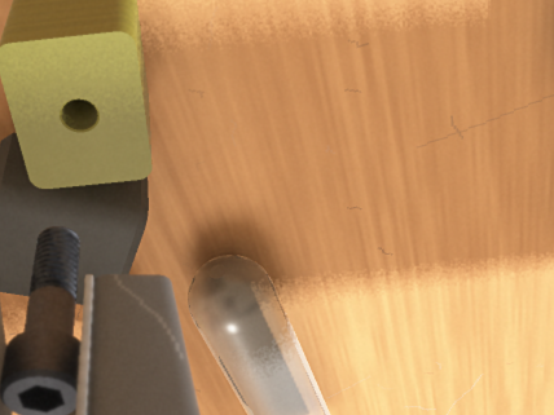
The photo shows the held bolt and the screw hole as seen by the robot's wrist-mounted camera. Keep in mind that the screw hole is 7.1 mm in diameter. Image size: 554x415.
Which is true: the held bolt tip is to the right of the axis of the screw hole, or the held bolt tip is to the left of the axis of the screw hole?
Left
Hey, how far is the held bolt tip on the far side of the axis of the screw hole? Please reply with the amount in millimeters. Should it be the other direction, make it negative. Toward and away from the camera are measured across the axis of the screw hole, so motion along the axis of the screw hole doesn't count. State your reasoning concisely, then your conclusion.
Tip at (58, 240), screw hole at (79, 115)
Gap along the axis ≈ 43.5 mm
Pushed straight in, it lands at (77, 78)
Its miss has a component of 36.4 px nearer to the camera
Scale that way ≈ 4.51 px/mm
Offset = 36.4 / 4.51 = 8.1 mm
Final answer: -8.1
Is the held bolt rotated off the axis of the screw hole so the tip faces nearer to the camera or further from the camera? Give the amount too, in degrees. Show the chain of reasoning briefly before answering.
Tip at (58, 240)
20 mm back along its center line: (45, 363)
If it were straight, that would be at (44, 362)
The difference has a component of 0.4 px further from the camera
At about 5.36 px/mm, that's 0.4 / 5.36 = 0.1 mm
Its rear end leans asin(0.1 / 20) = 0° that way
Final answer: 0 degrees
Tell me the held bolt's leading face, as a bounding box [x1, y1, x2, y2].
[37, 225, 80, 255]
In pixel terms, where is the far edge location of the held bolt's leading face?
(57, 255)
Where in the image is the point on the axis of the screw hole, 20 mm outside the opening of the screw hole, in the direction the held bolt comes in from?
(73, 180)
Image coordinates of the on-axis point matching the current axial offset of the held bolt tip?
(62, 281)
